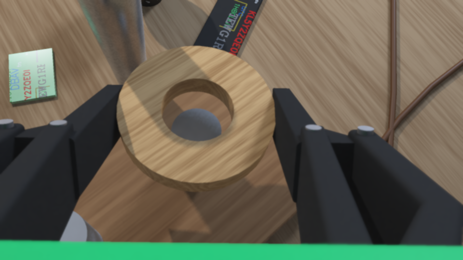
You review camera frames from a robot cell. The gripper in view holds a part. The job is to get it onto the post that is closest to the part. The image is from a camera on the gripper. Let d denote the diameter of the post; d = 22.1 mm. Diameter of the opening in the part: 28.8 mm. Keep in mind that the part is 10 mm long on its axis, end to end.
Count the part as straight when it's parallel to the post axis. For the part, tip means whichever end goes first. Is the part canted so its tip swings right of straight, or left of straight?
Left

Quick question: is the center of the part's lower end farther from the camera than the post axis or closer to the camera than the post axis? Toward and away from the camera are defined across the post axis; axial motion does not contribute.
closer

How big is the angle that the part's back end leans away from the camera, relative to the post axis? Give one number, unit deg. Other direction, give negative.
+3

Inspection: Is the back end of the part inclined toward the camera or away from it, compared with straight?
The back end is inclined 3° away from the camera.

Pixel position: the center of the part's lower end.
(196, 120)

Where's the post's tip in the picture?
(196, 130)

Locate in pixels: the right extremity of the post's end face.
(221, 129)

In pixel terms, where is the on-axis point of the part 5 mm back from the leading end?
(197, 114)

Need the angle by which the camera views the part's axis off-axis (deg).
29

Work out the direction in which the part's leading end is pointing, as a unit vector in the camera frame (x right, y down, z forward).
[-0.11, 0.47, 0.88]

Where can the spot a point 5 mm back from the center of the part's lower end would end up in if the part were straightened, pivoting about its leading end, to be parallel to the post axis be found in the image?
(196, 115)

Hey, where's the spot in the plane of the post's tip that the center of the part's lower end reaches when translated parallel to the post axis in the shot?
(197, 132)
